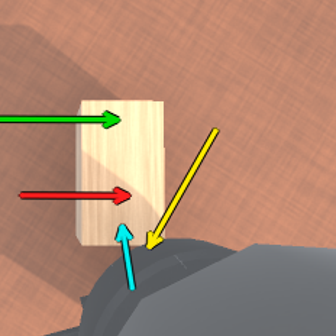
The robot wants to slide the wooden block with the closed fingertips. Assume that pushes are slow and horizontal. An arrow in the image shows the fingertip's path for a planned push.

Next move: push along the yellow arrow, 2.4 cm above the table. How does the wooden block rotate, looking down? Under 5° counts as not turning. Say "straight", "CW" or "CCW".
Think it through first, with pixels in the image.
The push goes from (215, 130) to (149, 246).
In the image, it goes mostly down.
The center of mass is at (115, 174).
The push's line passes right of the center of mass.
Pushing down, right of the center of mass, turns it clockwise.
Answer: CW
